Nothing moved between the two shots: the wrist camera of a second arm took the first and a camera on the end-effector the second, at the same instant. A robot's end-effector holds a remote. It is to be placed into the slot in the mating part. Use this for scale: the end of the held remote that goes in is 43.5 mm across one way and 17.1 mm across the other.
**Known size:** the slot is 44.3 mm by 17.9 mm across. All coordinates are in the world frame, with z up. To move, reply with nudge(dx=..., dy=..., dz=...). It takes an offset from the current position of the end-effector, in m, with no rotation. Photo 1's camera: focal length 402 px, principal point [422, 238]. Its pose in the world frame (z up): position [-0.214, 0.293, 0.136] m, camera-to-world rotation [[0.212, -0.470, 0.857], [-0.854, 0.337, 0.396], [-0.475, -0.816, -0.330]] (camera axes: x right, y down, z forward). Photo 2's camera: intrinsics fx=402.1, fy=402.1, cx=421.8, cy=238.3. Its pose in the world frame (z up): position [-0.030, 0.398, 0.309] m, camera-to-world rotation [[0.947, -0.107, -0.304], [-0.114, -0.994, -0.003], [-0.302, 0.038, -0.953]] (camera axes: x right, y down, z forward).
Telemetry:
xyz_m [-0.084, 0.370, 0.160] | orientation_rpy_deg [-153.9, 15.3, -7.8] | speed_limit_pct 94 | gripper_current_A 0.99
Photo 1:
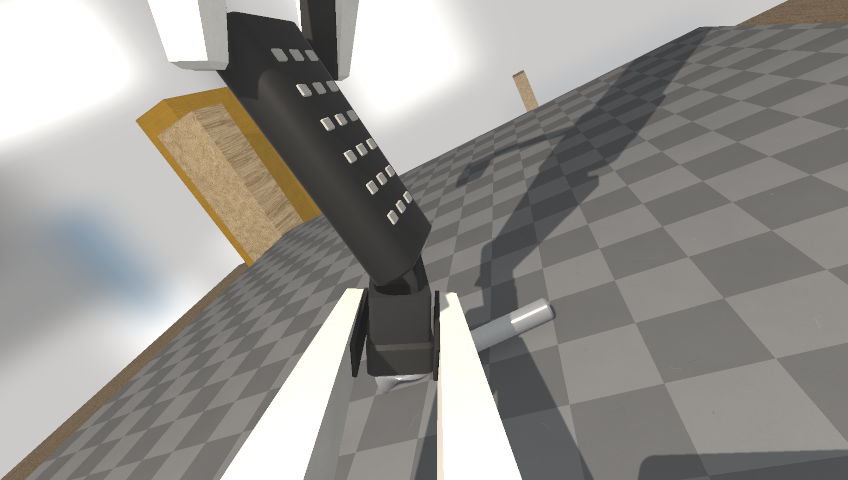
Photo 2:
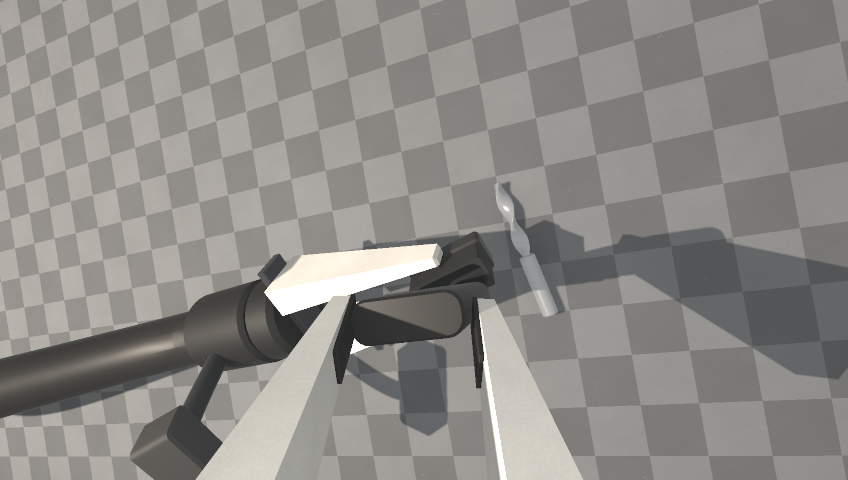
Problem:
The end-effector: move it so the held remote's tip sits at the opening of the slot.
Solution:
nudge(dx=-0.001, dy=0.007, dz=-0.004)
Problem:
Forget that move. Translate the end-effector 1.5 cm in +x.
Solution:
nudge(dx=0.015, dy=0.000, dz=0.000)
